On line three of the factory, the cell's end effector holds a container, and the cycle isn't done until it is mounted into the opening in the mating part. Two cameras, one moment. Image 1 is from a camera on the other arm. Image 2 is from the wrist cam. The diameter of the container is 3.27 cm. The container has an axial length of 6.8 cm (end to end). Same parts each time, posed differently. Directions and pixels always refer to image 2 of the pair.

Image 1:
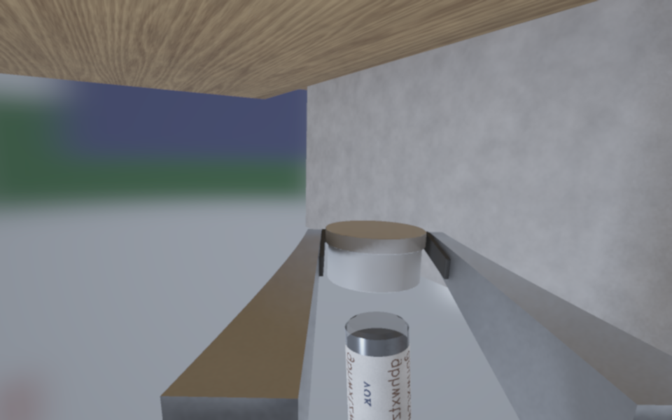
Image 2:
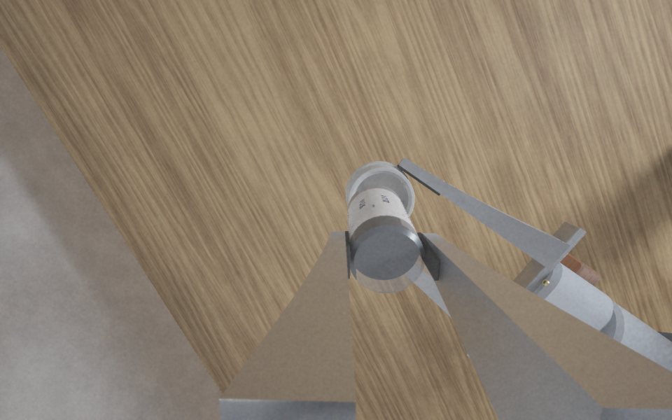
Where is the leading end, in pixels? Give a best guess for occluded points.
[374, 209]
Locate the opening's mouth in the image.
[381, 200]
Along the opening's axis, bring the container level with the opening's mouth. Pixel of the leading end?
[371, 200]
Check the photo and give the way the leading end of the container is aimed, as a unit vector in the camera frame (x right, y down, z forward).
[0.02, -0.33, 0.94]
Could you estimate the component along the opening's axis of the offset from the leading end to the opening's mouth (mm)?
25.6 mm

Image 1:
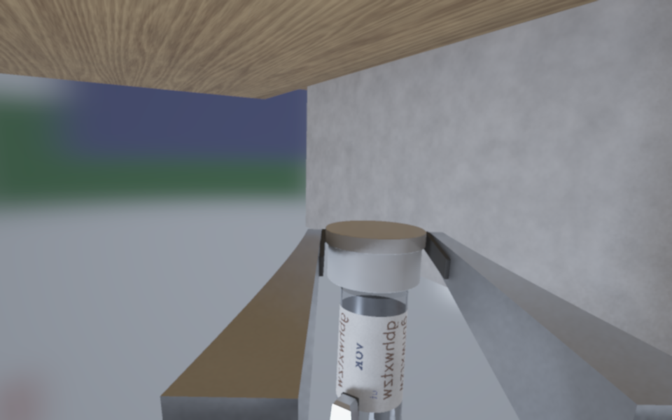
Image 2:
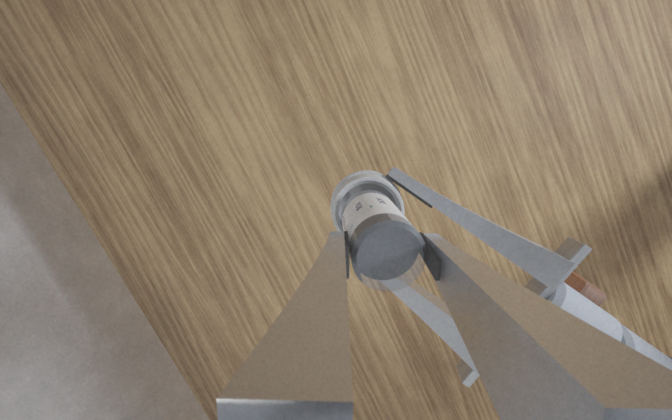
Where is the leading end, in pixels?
[368, 215]
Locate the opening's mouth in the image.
[368, 213]
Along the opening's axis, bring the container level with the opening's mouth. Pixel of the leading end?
[367, 214]
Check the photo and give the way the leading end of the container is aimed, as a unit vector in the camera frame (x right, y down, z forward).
[-0.05, -0.25, 0.97]
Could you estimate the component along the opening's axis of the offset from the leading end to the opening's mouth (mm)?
3.8 mm

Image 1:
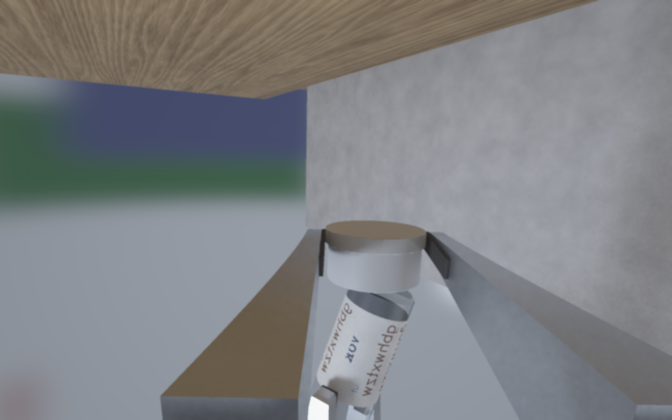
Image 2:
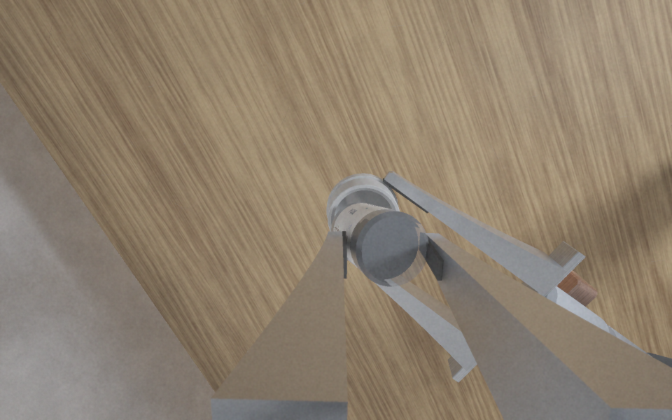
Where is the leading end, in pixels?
[357, 229]
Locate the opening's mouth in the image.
[364, 219]
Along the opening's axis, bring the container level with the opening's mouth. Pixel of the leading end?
[356, 226]
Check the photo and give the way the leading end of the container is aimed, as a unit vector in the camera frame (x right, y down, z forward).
[-0.18, -0.08, 0.98]
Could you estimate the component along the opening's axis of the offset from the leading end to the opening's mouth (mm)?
4.5 mm

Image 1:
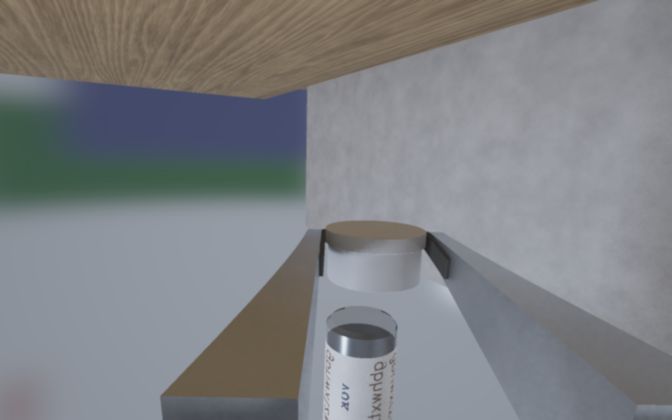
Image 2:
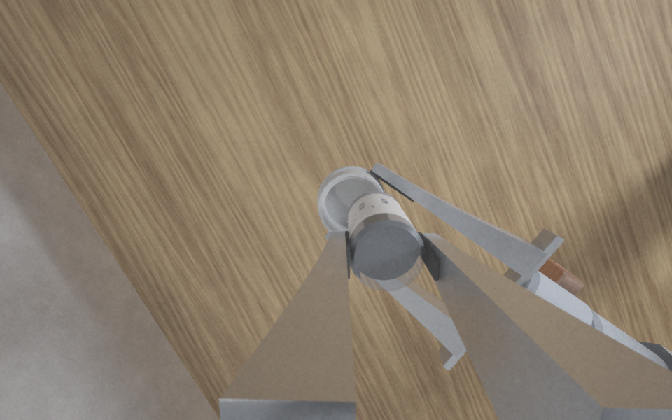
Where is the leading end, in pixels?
[374, 216]
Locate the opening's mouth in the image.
[352, 207]
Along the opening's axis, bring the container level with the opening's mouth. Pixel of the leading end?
[372, 210]
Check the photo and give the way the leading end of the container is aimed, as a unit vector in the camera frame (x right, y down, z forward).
[0.02, -0.24, 0.97]
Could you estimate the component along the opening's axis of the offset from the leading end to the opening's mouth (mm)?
16.0 mm

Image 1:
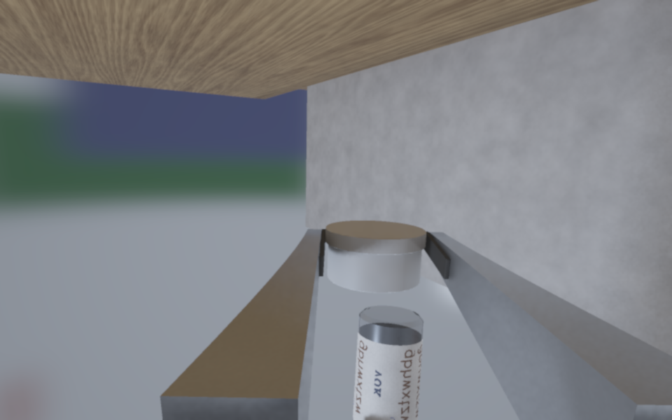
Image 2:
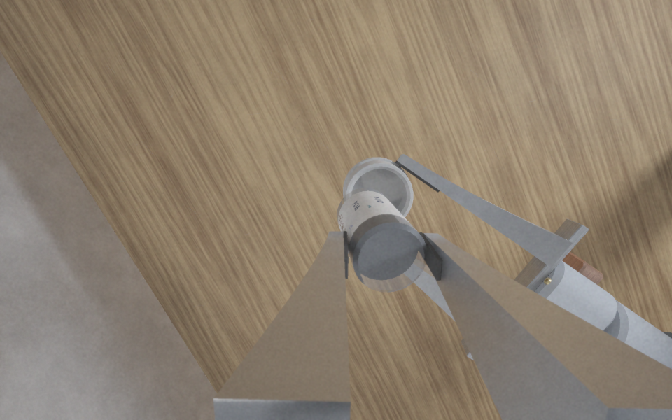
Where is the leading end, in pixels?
[363, 213]
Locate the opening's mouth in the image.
[379, 197]
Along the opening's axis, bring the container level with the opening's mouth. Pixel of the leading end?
[361, 205]
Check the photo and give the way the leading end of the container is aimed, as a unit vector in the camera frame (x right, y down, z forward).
[-0.10, -0.28, 0.95]
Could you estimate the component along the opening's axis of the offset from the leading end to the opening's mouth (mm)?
21.1 mm

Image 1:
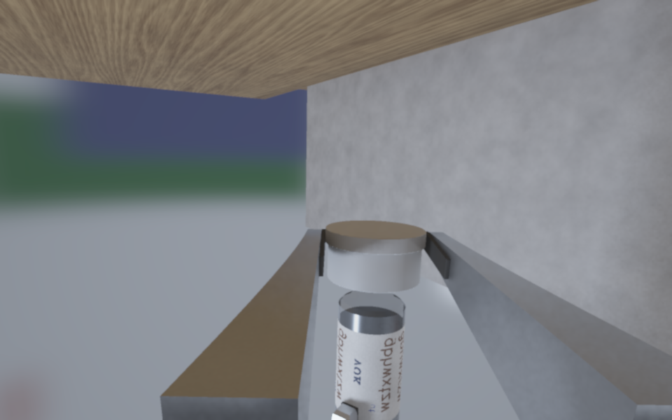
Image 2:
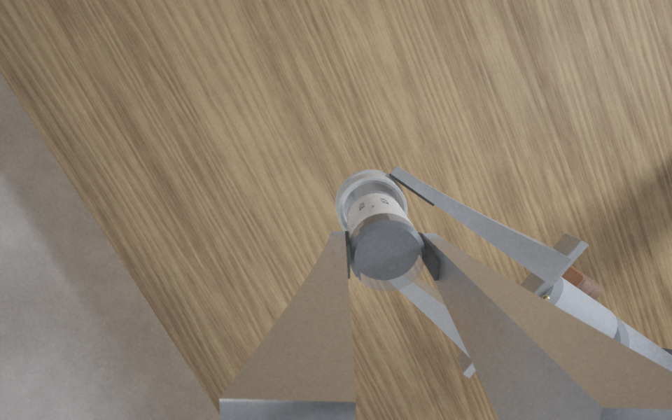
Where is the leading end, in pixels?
[373, 216]
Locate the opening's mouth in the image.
[372, 211]
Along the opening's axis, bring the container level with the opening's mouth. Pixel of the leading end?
[372, 211]
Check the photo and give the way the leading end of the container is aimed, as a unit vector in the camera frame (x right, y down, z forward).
[0.01, -0.24, 0.97]
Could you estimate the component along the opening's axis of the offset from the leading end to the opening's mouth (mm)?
11.4 mm
